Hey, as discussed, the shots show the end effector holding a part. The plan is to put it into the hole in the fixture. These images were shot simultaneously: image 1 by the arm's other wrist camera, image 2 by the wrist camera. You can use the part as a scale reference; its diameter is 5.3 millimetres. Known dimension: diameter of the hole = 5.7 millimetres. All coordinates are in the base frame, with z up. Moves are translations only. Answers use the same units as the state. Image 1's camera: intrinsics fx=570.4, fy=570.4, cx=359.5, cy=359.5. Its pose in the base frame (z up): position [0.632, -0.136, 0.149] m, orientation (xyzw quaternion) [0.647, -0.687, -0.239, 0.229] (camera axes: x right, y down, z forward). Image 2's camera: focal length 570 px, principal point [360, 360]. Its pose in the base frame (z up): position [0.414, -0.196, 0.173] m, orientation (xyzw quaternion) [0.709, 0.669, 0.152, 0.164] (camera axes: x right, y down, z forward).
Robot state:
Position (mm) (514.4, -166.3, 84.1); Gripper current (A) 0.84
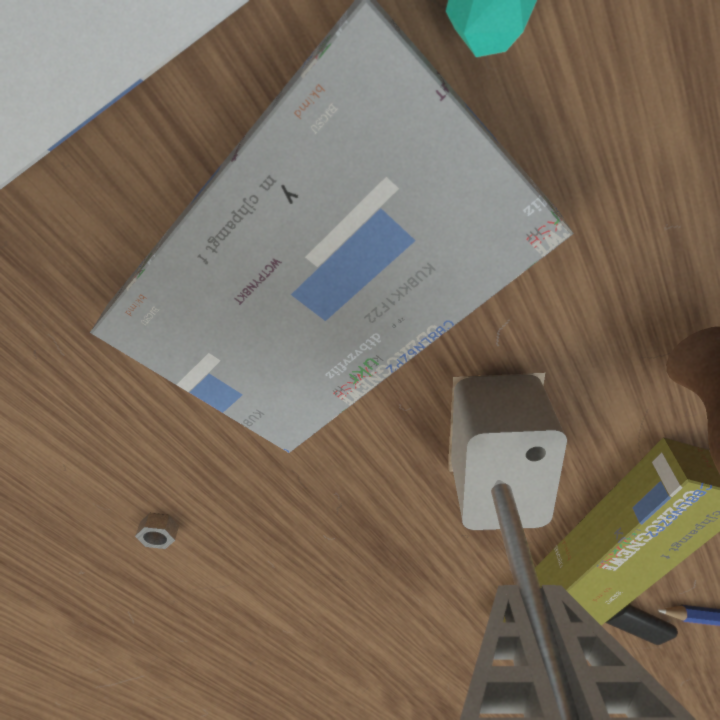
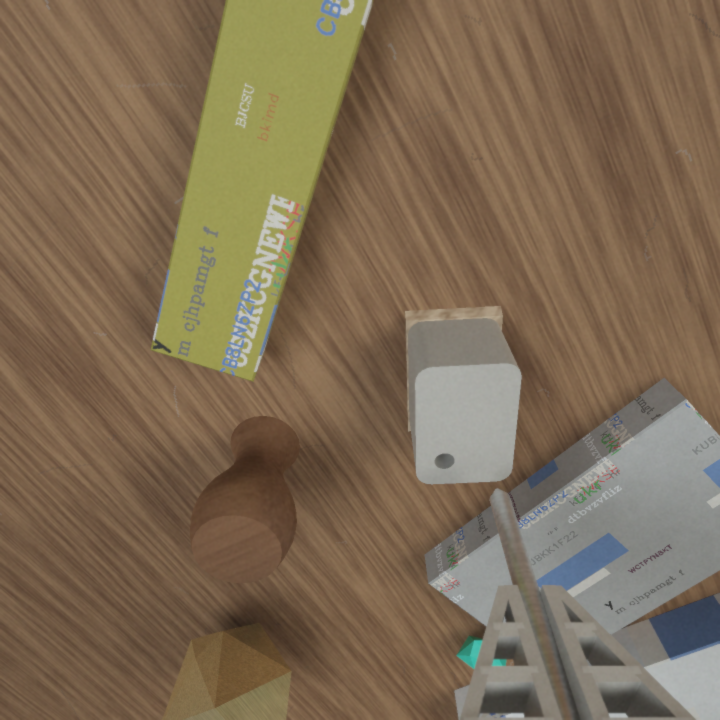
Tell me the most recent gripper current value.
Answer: 0.84 A
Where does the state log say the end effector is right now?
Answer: (514.4, -166.3, 84.1)
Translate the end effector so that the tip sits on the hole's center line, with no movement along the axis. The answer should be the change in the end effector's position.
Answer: (-1.3, -12.5, 0.1)
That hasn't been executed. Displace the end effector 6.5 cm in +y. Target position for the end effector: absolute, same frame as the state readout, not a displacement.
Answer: (514.4, -101.3, 84.1)
